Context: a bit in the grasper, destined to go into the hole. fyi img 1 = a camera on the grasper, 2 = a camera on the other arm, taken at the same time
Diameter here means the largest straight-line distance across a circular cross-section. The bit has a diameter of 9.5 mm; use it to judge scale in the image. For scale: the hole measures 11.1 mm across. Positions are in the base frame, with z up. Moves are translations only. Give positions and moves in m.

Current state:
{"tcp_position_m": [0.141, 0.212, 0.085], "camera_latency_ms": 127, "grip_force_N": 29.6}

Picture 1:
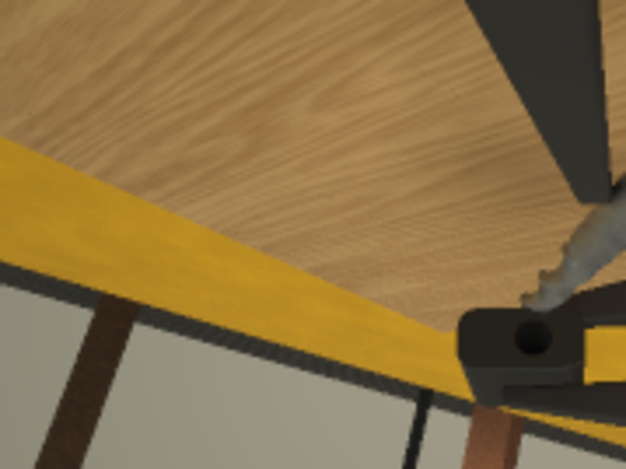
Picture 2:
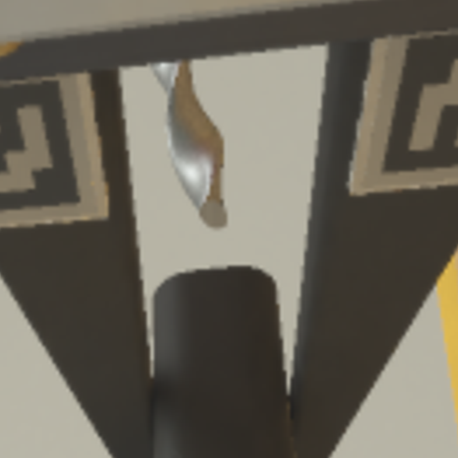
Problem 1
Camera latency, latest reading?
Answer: 127 ms
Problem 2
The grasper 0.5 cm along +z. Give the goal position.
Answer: [0.141, 0.212, 0.090]
